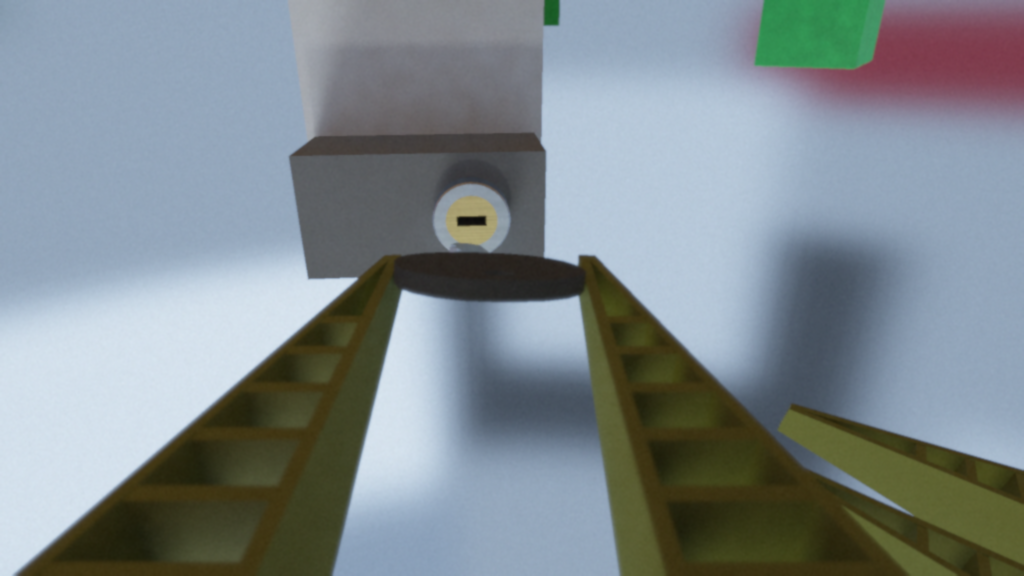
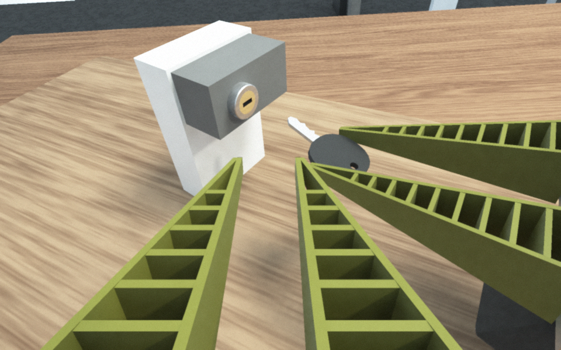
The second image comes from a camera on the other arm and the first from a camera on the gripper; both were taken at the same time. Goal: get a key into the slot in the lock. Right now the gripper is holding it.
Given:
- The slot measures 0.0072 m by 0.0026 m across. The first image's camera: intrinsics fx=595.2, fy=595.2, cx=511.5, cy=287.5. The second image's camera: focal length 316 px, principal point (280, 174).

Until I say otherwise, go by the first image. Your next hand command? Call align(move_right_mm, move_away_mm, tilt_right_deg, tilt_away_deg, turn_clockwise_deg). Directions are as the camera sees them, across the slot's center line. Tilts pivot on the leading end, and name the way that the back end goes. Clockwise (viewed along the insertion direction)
align(2.4, 2.3, -8, 13, -5)
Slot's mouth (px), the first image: (471, 221)
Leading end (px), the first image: (461, 247)
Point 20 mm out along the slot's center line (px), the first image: (473, 249)
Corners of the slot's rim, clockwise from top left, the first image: (456, 216), (486, 215), (486, 225), (456, 226)
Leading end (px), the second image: (288, 118)
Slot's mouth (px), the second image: (247, 102)
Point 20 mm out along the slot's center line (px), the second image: (277, 114)
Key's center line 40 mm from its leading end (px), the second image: (351, 167)
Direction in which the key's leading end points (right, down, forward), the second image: [-0.70, -0.61, 0.36]
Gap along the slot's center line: 25.0 mm
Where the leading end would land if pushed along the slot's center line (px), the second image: (250, 104)
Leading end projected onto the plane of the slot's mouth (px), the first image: (461, 211)
